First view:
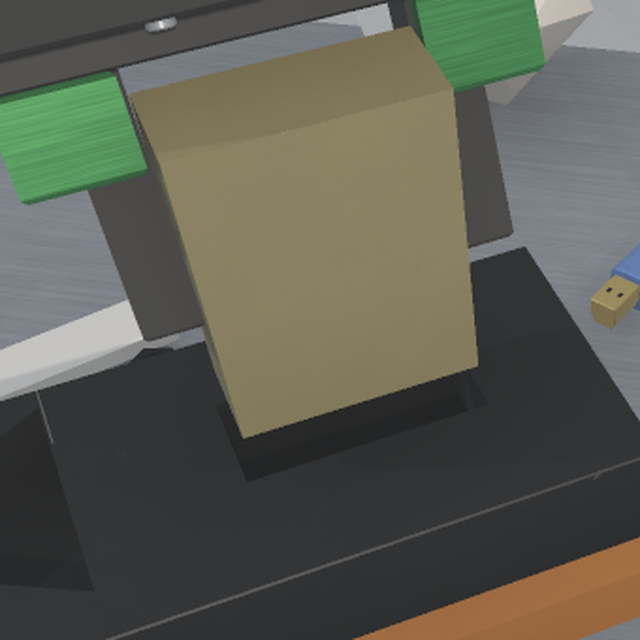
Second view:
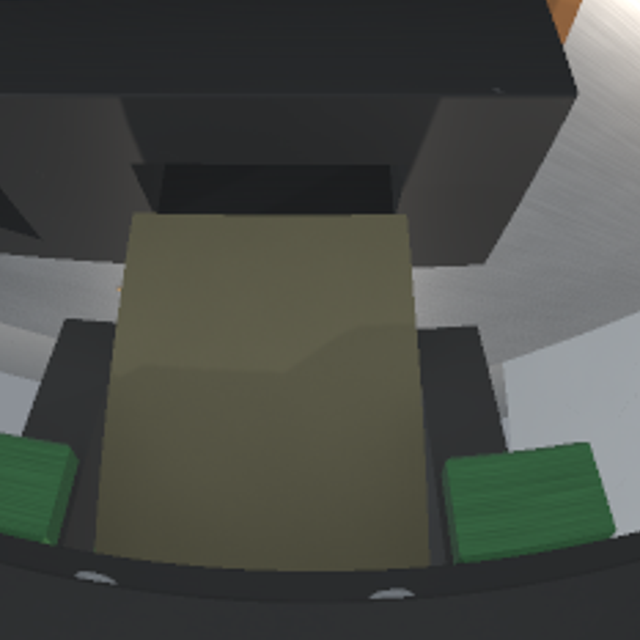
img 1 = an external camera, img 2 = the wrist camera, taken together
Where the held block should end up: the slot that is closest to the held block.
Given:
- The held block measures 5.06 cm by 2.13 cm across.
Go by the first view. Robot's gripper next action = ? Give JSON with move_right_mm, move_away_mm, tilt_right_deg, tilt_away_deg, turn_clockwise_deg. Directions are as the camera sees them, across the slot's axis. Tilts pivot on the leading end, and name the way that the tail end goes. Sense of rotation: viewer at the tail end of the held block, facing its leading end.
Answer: {"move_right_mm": -0.5, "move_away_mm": -0.2, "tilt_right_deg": 0, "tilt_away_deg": 0, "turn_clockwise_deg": 0}
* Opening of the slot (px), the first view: (351, 404)
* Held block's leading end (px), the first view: (346, 368)
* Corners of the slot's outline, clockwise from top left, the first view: (215, 405), (448, 333), (488, 404), (247, 482)
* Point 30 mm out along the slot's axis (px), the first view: (328, 293)
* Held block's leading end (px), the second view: (271, 240)
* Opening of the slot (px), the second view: (270, 196)
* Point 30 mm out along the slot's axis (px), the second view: (264, 337)
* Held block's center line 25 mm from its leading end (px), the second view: (267, 363)
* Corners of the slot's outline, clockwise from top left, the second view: (129, 162), (408, 164), (394, 222), (156, 219)
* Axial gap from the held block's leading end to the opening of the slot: 10.1 mm
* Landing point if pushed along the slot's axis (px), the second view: (273, 195)
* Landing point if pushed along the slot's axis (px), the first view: (354, 403)
